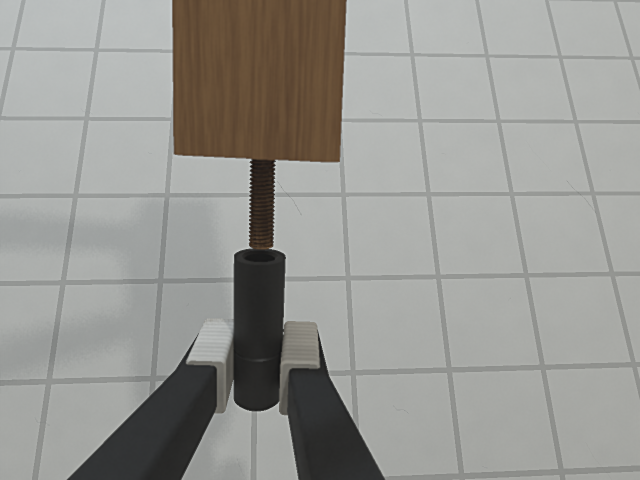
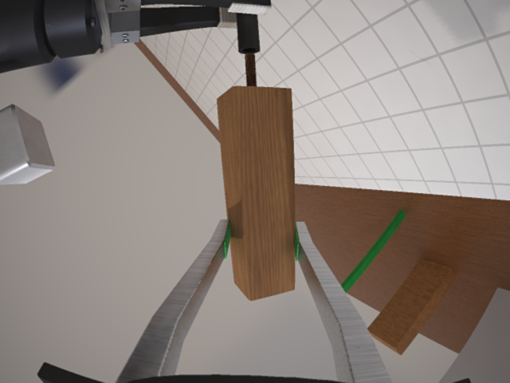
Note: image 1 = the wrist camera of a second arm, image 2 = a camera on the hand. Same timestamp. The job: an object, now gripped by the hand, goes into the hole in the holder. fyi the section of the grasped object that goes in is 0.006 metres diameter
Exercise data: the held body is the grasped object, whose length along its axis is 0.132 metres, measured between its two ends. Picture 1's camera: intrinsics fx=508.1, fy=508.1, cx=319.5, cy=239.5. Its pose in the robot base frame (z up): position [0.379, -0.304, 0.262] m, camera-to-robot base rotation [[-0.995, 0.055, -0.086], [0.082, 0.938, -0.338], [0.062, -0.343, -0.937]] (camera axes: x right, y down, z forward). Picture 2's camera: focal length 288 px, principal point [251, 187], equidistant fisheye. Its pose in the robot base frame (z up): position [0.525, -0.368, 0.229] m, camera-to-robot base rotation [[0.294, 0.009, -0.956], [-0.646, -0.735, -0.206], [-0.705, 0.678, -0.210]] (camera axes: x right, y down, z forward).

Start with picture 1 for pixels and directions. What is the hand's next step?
It's lined up and straight, so slide it straight in.
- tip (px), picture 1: [261, 245]
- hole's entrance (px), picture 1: [259, 256]
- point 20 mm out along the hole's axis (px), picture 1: [261, 172]
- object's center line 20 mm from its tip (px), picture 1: [262, 161]
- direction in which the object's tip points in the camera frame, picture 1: [-0.05, 0.95, 0.29]
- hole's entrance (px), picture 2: [249, 50]
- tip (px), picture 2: [249, 54]
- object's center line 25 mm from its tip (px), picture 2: [252, 97]
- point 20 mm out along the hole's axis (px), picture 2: [251, 84]
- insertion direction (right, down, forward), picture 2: [-0.06, -0.99, -0.11]
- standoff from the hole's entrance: 2.5 mm
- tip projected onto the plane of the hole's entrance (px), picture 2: [249, 50]
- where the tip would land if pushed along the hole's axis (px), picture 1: [261, 255]
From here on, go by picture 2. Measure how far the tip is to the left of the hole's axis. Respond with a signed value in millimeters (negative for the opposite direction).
-0.1
